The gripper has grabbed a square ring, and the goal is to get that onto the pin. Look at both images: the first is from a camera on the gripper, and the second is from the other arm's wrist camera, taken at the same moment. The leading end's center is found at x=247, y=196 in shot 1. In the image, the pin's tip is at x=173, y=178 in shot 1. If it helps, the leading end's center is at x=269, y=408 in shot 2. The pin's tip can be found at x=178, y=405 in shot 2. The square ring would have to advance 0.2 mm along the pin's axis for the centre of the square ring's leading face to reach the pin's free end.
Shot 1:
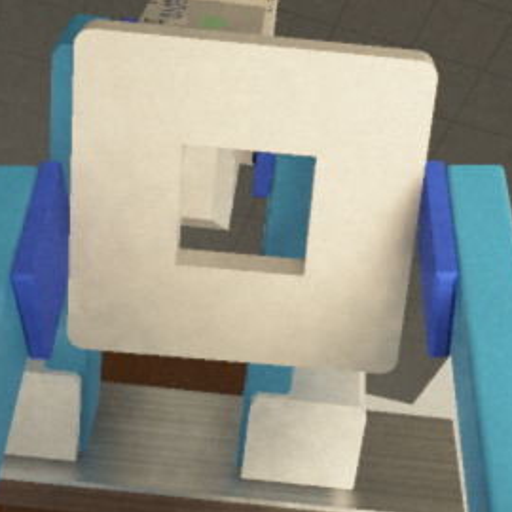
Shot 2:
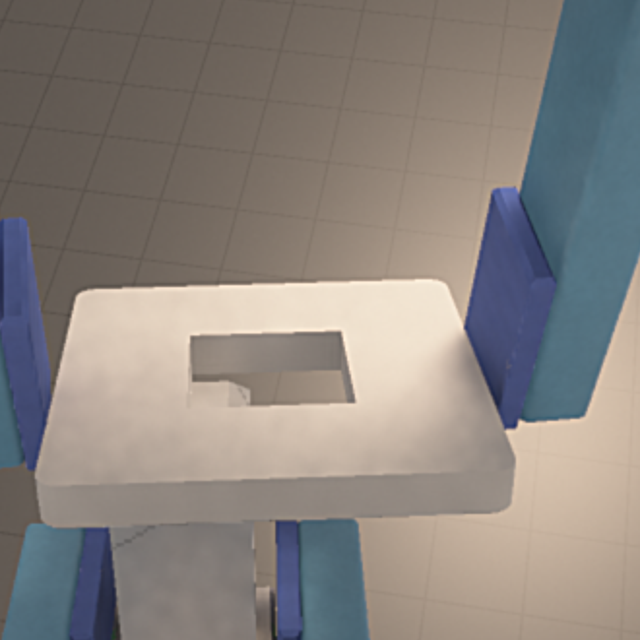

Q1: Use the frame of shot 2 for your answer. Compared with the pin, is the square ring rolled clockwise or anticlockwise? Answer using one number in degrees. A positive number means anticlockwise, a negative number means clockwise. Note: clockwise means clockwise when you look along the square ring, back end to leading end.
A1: 1

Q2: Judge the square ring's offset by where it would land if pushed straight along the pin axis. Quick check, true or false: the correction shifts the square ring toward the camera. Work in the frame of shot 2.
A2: False

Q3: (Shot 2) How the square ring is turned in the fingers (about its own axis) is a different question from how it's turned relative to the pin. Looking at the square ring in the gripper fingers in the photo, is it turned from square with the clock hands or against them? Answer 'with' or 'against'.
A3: with

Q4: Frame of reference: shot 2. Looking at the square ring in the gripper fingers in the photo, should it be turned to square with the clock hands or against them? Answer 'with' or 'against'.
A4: against

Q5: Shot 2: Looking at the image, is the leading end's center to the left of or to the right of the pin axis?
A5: Right

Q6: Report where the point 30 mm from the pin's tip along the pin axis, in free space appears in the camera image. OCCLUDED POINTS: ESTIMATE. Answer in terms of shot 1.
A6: x=134, y=307

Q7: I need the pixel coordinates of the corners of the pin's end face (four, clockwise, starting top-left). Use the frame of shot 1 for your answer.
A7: x=134, y=135, x=217, y=144, x=210, y=219, x=129, y=211

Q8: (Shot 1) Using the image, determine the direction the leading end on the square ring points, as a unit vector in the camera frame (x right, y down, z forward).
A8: [-0.02, -0.37, 0.93]

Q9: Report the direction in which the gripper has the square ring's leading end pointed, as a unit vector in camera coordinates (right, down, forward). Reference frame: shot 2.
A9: [0.01, 0.84, 0.55]

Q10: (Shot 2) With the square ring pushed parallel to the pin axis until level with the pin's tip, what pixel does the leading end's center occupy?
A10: x=269, y=409

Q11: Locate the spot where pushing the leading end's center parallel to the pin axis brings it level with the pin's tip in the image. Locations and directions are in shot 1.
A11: x=247, y=196

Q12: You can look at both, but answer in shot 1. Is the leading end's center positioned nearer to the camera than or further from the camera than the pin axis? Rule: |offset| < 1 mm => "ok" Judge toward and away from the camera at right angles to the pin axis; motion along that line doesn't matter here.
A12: ok

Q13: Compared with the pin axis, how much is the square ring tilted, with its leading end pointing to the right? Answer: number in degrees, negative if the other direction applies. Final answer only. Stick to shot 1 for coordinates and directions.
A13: 0

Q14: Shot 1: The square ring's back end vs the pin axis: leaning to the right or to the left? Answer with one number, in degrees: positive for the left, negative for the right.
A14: 0
